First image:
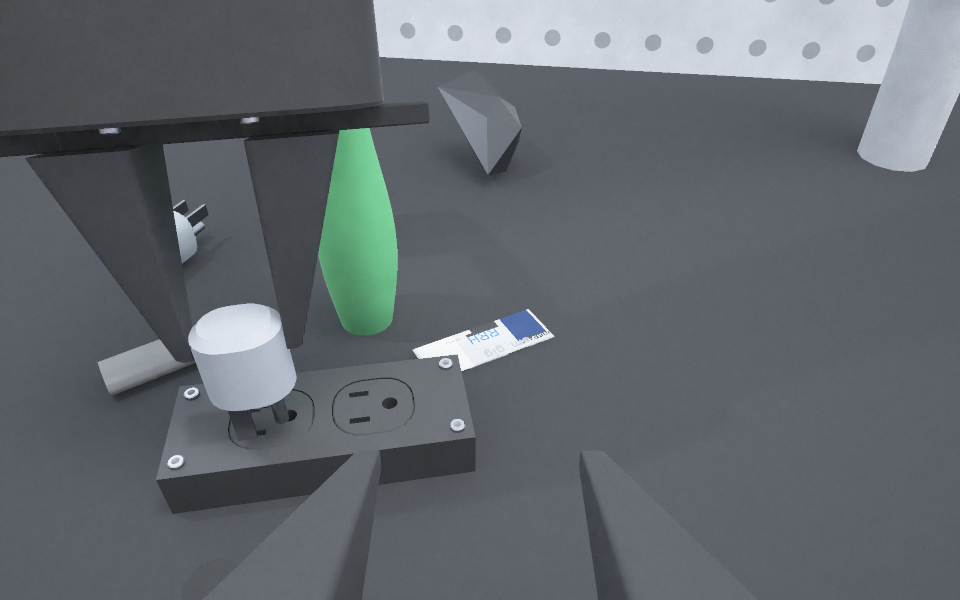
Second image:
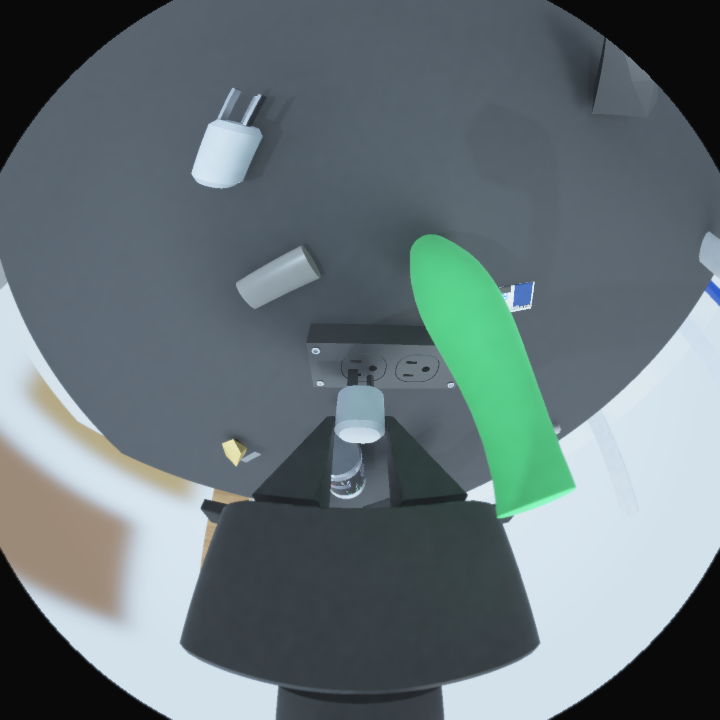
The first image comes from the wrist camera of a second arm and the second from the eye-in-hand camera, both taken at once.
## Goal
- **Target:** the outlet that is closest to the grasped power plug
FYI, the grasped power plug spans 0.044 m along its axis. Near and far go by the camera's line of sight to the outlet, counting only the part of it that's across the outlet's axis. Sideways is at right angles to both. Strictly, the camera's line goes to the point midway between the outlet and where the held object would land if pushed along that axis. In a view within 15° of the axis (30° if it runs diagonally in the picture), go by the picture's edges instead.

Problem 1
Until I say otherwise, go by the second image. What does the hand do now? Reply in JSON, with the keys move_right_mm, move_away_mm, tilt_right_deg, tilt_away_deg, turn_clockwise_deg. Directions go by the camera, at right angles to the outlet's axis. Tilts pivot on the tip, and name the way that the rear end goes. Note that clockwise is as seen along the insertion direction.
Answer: {"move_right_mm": 1.6, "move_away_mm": -4.6, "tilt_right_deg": 1, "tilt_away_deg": 3, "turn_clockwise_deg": 2}
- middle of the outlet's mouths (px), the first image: [272, 417]
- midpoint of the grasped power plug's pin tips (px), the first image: [265, 422]
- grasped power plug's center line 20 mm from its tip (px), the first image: [251, 380]
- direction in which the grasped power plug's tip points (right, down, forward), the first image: [0.03, 0.81, 0.59]
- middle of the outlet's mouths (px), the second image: [363, 368]
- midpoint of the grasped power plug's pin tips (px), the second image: [361, 376]
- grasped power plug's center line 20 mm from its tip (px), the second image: [360, 400]
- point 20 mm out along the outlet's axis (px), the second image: [363, 393]
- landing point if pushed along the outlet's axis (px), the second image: [361, 373]
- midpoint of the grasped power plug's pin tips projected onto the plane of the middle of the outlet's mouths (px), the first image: [266, 428]
